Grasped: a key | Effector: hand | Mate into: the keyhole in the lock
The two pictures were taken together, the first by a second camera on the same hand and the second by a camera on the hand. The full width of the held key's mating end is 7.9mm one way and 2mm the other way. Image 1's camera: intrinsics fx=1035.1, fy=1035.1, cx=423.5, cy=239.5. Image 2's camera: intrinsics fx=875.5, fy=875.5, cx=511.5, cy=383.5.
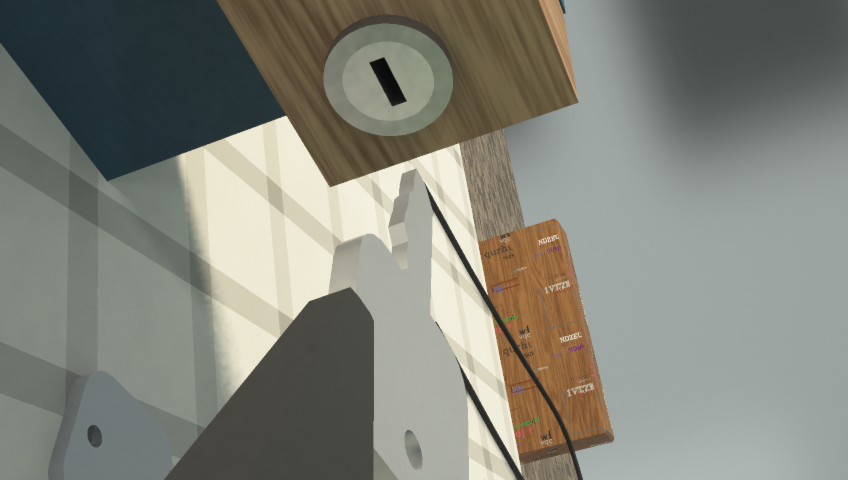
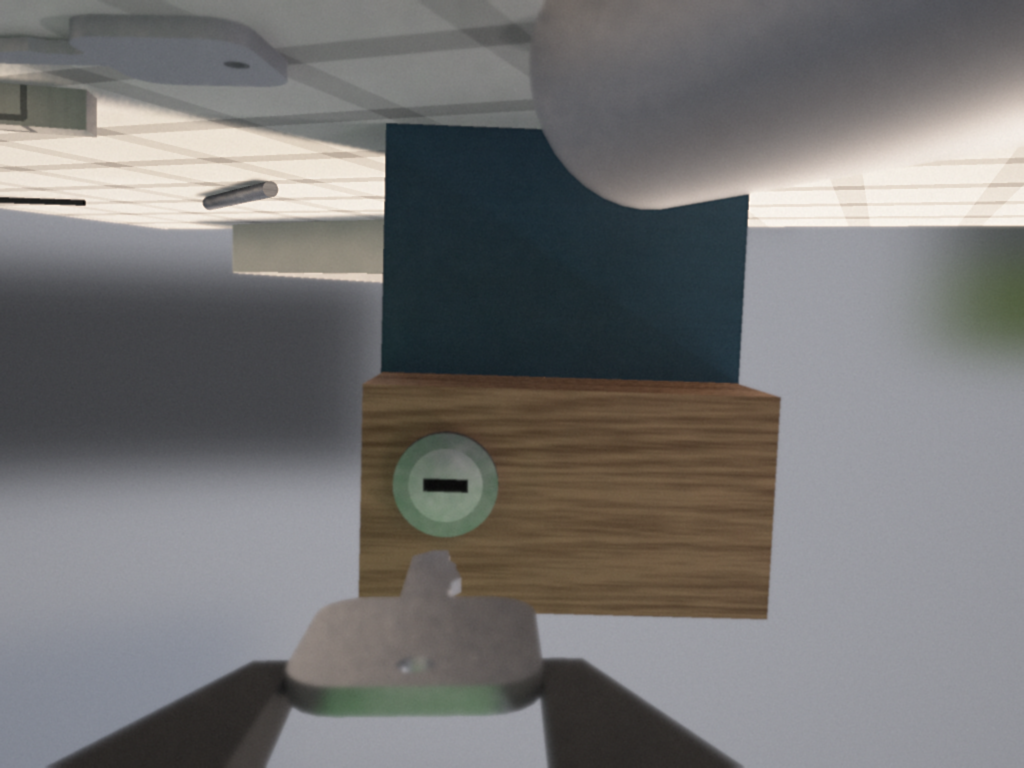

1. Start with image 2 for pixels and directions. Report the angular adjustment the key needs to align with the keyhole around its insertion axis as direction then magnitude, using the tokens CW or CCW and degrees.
CW 2
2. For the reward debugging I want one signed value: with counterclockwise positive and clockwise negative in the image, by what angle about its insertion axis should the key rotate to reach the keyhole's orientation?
-2°
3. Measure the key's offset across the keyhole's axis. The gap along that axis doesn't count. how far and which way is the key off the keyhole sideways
1 mm right
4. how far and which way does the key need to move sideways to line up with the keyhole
1 mm left
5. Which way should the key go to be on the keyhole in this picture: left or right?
left
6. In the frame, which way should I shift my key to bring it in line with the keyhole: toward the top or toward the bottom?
top
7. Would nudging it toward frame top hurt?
No
